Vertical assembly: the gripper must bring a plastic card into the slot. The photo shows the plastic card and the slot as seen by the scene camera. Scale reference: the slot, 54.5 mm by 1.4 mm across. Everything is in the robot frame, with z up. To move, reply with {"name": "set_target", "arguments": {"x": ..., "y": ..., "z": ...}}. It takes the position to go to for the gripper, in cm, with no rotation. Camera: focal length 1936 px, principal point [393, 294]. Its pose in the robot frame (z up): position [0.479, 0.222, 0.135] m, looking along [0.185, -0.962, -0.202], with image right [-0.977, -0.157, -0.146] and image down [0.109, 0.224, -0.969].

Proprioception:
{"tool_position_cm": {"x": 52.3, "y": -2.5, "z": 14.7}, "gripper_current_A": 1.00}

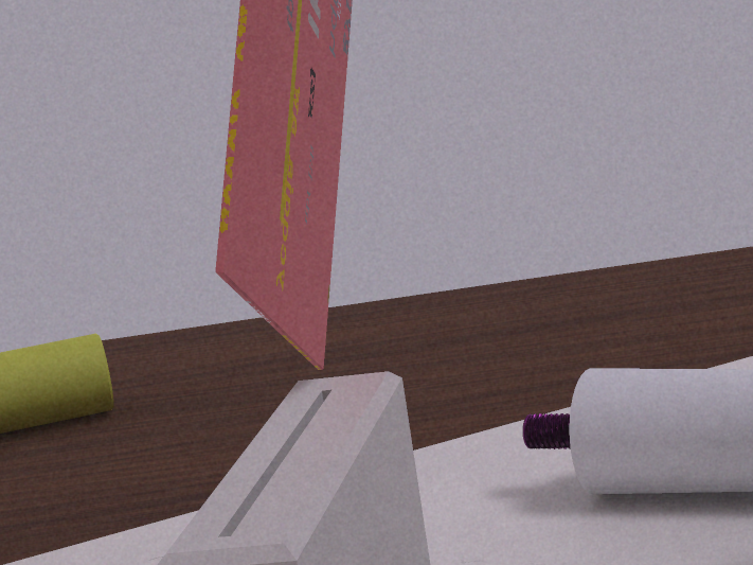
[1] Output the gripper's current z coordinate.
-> 14.7
